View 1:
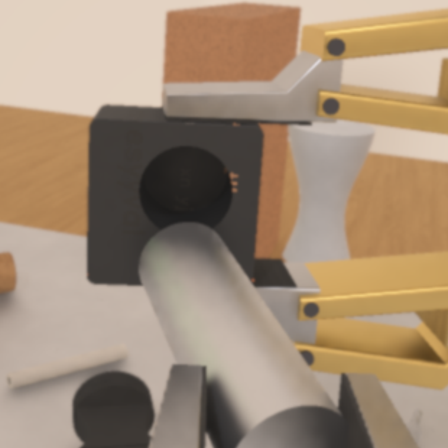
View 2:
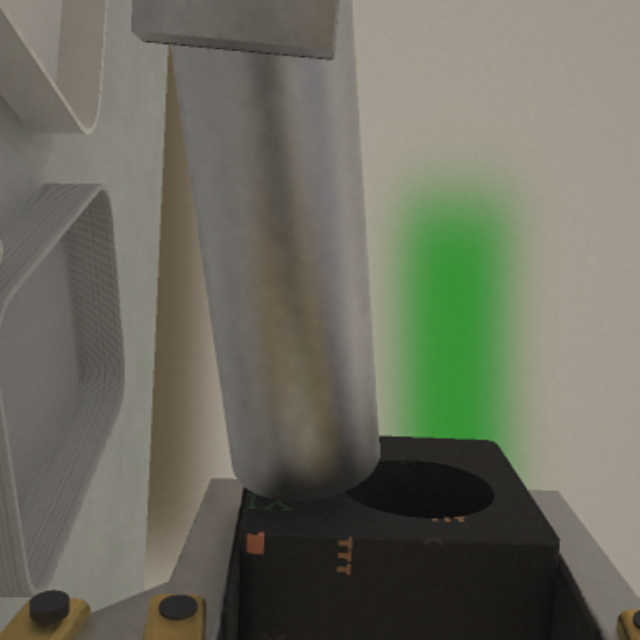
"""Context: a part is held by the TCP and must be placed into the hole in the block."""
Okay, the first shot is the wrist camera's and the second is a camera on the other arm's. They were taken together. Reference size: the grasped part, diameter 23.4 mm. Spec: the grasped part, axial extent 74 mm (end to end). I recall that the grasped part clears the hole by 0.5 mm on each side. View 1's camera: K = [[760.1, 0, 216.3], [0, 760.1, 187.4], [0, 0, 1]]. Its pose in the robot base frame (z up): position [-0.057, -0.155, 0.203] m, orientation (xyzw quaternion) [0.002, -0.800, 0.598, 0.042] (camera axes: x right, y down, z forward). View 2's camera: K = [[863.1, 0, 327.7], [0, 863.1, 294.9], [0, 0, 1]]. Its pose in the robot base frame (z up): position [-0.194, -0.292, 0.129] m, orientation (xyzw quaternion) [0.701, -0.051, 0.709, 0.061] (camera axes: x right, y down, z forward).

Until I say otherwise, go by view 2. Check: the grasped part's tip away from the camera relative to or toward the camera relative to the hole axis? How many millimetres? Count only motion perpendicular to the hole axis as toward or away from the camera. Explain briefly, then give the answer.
View 2: tip at [305, 454], hole at [417, 486]
View 1: tip at [183, 263], hole at [186, 191]
Let g be the gap along the axis, d the offset away from view 2's camera, and s the offset to the right in view 2
s ≈ -17.9 mm
In view 2 it looks 3.3 mm out along the axis: 0.93 g + 0.36 d + 0.02 s = 3.3
In view 1 it looks -1.6 mm across the axis (right is positive): -0.99 d + 0.17 s = -1.6
Solving: g = 4.5 mm, d = -1.5 mm
Answer: 1.5 mm toward
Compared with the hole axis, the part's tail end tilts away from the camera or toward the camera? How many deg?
15° toward
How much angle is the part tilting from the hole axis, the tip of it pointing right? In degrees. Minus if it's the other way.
+6
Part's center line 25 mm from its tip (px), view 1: [211, 313]
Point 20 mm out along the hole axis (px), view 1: [187, 214]
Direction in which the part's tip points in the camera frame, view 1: [-0.30, -0.38, 0.88]
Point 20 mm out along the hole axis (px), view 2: [425, 364]
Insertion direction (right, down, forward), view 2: [-0.05, 0.99, 0.16]
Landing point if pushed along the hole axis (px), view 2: [304, 482]
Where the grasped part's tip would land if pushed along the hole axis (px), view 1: [183, 257]
